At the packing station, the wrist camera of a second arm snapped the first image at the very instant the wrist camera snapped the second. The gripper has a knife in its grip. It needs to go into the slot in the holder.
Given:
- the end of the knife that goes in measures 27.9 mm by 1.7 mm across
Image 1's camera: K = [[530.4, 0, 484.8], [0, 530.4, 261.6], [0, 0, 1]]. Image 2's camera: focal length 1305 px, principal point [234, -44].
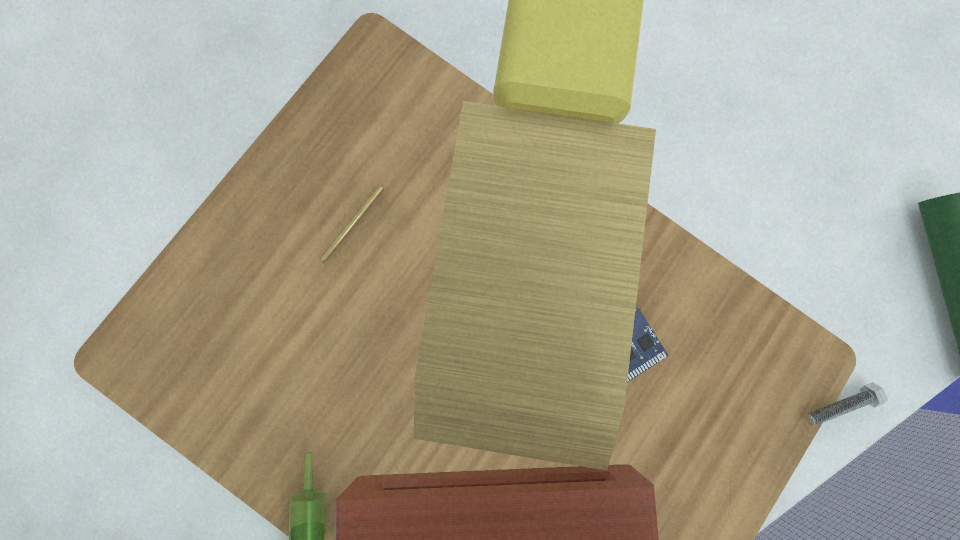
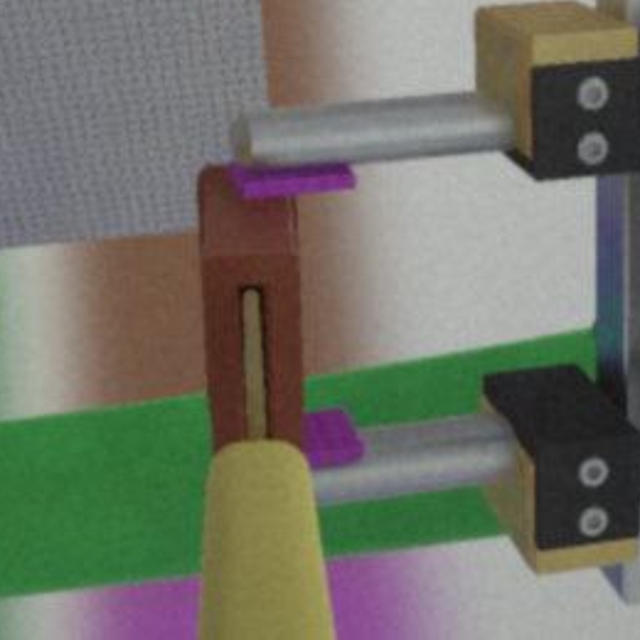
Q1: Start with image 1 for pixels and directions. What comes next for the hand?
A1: Swing the knife's back end 11.4° left, pivoting on its tip. Shift the knife 2.1 mm left. Then push it straight in.
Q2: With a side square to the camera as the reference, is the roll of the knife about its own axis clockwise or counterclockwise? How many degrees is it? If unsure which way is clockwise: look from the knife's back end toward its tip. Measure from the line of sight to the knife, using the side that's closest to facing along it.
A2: counterclockwise, 3.9°
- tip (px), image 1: [509, 453]
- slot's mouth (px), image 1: [494, 480]
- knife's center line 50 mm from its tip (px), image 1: [560, 100]
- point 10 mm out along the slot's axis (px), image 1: [491, 402]
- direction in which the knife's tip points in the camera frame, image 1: [-0.16, 0.98, -0.15]
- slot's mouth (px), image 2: [256, 394]
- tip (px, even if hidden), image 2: [255, 391]
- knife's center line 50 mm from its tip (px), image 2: [262, 554]
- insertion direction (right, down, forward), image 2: [-0.01, -0.16, 0.99]
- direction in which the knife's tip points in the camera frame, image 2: [0.00, 0.04, 1.00]
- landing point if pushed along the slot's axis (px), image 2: [254, 379]
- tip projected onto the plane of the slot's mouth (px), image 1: [510, 479]
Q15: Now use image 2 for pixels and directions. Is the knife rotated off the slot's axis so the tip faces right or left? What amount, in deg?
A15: 0.0°
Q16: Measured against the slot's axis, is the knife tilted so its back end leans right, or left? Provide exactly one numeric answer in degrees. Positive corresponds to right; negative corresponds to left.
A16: 0.0
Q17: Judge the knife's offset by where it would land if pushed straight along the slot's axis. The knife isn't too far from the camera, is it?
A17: No, it isn't.
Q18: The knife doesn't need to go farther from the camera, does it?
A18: Yes, it does.
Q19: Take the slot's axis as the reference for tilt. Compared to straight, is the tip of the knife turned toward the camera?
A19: No
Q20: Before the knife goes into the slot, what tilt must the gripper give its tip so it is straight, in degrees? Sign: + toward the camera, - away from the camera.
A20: +11.4°
